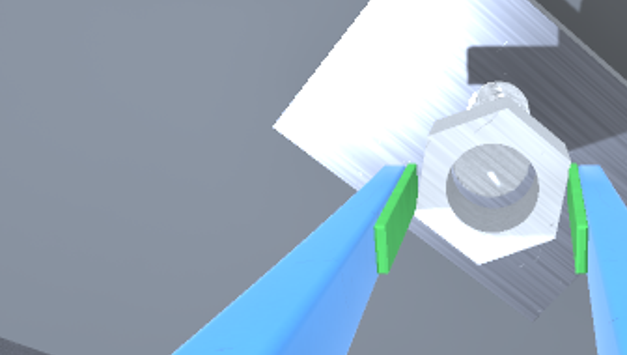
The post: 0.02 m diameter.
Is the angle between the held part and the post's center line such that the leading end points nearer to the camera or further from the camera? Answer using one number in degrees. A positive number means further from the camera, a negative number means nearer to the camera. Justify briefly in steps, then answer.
If it were straight, the held part would be seen about 19° from end-on
It's seen about 16° from end-on
Its back end leans 19 - 16 = 3° nearer to the camera, so its leading end points further from the camera
Answer: 3
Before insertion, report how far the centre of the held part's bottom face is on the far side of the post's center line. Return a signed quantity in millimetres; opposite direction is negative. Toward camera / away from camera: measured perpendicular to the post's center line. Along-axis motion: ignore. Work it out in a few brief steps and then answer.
Leading end at [493, 168], post at [490, 161]
Gap along the axis ≈ 2.3 mm
Pushed straight on, it lands at [494, 165]
Its miss has a component of 2.6 px further from the camera
Scale that way ≈ 3.79 px/mm
Offset = 2.6 / 3.79 = 0.7 mm
Answer: 0.7
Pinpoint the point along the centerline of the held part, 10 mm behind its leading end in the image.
[493, 179]
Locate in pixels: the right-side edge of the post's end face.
[526, 167]
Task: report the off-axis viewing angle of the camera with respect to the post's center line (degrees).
19°
